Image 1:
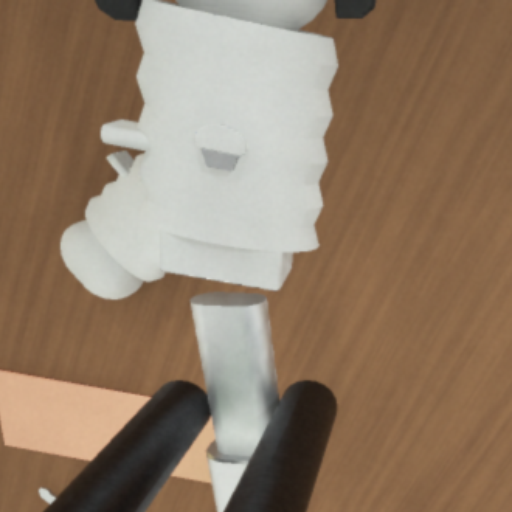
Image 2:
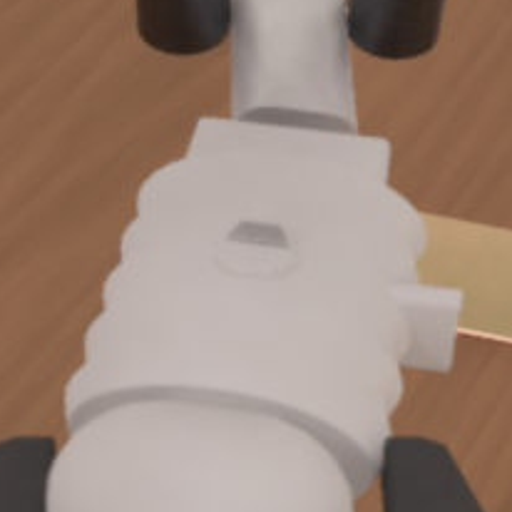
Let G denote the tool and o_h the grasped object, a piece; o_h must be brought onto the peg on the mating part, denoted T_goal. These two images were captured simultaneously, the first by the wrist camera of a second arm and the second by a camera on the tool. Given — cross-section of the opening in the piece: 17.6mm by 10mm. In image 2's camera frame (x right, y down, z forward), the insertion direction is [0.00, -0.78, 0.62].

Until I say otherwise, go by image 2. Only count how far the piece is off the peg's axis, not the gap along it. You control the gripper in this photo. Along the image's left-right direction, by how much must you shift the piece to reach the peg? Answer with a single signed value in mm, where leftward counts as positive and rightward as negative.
-0.7 mm

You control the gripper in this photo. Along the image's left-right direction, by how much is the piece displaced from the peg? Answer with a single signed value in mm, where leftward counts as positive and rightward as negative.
+0.7 mm

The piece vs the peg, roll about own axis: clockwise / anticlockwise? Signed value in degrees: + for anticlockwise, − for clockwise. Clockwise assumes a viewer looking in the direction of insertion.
9

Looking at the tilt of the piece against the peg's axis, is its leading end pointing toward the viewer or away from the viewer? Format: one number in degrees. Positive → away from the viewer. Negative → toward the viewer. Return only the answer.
2

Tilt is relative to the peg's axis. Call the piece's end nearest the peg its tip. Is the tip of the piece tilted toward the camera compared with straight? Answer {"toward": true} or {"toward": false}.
{"toward": false}

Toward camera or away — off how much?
2.1 mm away from the camera.

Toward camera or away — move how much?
2.1 mm toward the camera.

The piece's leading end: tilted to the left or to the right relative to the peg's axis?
Right
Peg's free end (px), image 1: [228, 299]
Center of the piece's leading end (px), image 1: [229, 269]
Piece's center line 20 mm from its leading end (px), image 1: [233, 177]
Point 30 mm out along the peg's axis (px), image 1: [206, 158]
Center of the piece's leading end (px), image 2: [291, 181]
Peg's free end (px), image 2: [294, 139]
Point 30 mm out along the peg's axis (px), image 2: [302, 293]
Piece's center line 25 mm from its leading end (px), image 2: [257, 306]
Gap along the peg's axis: 0.0063 m
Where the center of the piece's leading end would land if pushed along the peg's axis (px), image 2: [289, 152]
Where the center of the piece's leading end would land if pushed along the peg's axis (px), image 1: [233, 296]
